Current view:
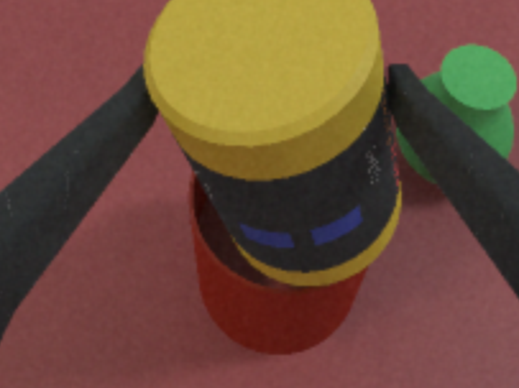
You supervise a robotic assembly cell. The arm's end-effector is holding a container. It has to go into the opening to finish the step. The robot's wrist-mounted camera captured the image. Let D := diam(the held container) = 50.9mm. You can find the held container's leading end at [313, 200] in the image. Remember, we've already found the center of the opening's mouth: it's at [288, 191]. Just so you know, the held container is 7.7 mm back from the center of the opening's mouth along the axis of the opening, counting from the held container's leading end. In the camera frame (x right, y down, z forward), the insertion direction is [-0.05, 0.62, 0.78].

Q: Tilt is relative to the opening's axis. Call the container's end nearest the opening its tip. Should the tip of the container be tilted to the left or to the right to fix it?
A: The tip should be tilted to the left.

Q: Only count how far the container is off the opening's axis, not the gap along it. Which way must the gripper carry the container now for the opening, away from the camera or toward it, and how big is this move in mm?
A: Away from the camera, 4.6 mm.

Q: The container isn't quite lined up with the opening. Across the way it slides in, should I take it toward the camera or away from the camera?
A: away
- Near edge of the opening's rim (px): [271, 287]
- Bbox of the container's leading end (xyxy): [235, 130, 394, 281]
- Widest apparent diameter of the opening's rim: 191 px
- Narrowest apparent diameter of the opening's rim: 179 px
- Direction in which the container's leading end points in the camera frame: [0.18, 0.64, 0.75]
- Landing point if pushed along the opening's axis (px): [311, 210]
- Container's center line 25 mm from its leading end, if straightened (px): [321, 162]
